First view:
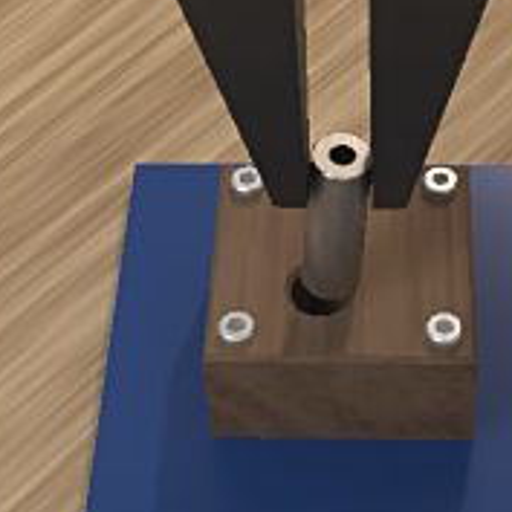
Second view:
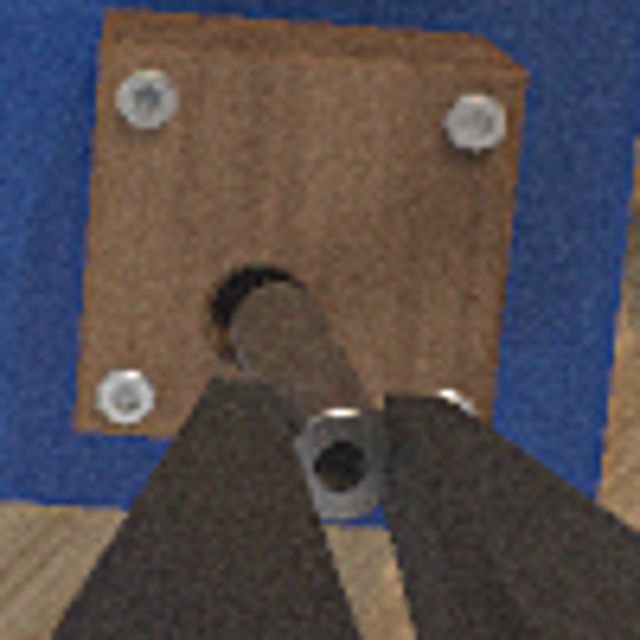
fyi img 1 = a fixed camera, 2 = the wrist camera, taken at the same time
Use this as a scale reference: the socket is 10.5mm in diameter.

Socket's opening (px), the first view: [320, 287]
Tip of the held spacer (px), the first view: [330, 276]
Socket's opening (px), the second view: [258, 317]
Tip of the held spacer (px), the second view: [278, 328]
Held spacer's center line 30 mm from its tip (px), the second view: [338, 461]
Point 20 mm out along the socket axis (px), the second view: [274, 395]
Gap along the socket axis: 3.1 mm
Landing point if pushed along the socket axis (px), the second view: [275, 317]
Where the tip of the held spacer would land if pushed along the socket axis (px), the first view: [331, 287]
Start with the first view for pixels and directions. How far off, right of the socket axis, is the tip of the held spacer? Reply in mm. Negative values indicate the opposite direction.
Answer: 1.9
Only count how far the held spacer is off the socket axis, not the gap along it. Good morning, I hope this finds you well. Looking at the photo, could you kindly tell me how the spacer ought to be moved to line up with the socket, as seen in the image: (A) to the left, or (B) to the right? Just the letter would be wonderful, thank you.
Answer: A
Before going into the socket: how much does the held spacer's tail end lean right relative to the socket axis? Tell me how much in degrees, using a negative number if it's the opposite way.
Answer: 5
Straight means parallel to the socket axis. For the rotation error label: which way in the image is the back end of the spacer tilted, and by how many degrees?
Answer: Right, 5°
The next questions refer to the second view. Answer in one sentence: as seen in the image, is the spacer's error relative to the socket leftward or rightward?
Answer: Its error is rightward.
